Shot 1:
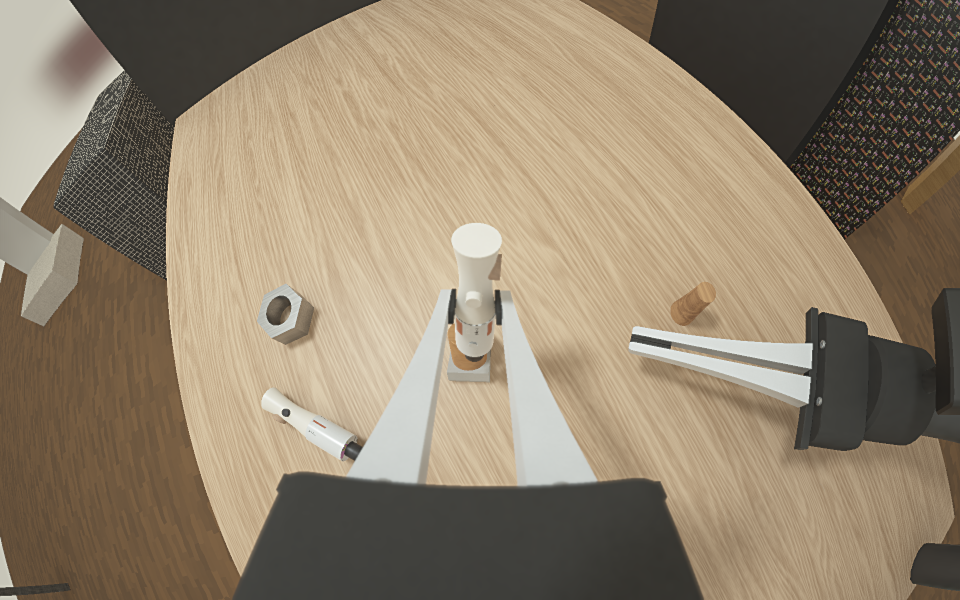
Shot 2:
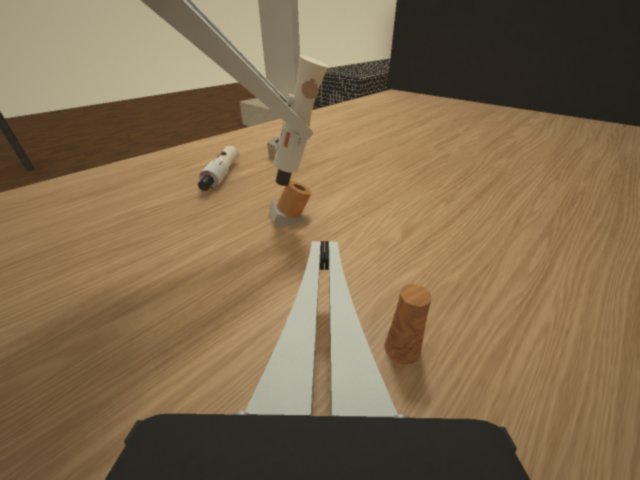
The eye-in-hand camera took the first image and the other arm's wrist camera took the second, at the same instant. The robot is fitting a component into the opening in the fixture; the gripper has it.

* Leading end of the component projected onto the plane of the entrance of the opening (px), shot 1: (474, 355)
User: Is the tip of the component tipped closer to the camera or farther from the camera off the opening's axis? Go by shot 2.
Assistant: Farther
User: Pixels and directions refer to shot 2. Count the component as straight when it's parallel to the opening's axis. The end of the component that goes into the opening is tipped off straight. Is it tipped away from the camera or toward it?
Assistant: away
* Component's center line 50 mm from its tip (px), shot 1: (475, 301)
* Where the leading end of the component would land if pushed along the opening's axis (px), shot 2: (281, 184)
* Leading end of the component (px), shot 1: (474, 353)
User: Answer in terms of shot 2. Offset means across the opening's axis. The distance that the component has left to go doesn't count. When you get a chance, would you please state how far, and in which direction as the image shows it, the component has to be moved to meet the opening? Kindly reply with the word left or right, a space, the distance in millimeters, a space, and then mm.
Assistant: right 14.8 mm
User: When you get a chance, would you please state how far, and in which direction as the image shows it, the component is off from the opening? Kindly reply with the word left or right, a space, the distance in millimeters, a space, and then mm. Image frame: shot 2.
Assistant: left 14.8 mm
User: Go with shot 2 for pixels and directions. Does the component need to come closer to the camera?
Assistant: No.
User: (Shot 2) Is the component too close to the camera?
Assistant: Yes.
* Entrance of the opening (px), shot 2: (299, 187)
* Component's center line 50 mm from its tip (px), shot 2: (297, 122)
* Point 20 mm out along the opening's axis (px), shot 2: (309, 166)
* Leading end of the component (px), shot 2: (282, 182)
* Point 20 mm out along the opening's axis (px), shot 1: (463, 308)
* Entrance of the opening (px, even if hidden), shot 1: (466, 331)
